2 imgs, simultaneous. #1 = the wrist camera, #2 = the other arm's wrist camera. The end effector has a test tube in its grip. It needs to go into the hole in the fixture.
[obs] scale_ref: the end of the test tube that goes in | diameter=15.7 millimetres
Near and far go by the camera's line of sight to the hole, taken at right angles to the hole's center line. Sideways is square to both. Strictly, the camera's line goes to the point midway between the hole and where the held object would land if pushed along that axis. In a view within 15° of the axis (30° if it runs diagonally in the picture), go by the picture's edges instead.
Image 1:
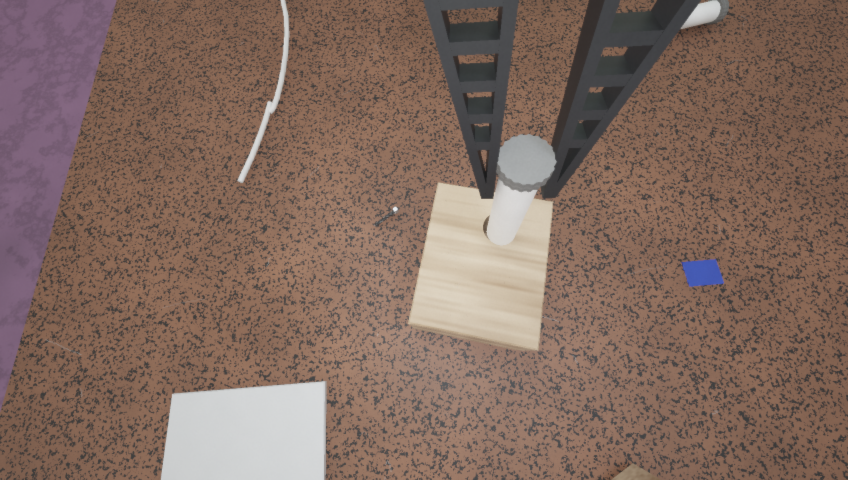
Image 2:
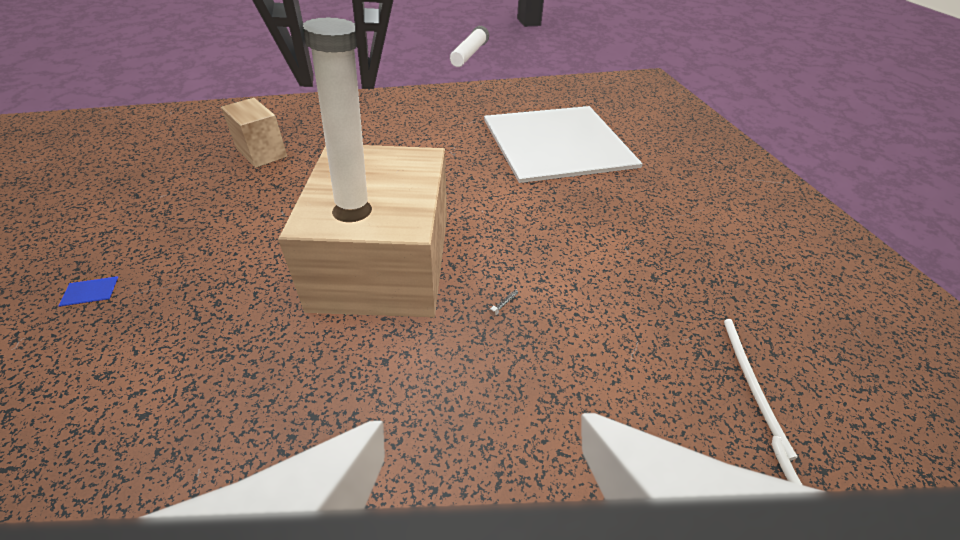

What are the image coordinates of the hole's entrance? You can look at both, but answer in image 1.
(499, 227)
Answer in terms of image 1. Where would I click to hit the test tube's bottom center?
(500, 232)
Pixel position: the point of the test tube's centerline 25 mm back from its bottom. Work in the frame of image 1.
(506, 215)
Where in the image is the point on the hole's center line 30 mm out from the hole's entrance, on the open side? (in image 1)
(510, 207)
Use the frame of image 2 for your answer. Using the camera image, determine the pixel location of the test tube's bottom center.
(351, 200)
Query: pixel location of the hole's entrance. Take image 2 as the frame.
(352, 210)
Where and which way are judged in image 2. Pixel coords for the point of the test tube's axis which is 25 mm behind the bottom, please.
(345, 154)
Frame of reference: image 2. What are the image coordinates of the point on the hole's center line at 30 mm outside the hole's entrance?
(340, 154)
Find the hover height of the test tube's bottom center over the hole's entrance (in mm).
2.8
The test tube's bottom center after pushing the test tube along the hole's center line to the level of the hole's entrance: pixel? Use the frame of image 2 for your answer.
(352, 205)
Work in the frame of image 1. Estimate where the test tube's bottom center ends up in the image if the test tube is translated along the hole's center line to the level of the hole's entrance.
(499, 233)
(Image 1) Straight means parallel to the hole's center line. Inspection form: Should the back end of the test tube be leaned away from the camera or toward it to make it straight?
The back end should be leaned 2° away from the camera.
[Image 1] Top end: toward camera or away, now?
toward
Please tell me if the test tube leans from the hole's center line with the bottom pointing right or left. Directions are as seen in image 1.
Right
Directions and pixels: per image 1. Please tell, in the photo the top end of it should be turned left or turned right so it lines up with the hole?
right
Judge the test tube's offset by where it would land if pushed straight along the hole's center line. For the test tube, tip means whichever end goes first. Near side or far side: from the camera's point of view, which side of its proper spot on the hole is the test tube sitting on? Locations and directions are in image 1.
Near side
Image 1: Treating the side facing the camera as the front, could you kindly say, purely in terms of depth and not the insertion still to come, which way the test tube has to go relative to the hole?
Toward the back
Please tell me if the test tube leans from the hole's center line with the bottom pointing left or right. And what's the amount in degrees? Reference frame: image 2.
4 degrees left
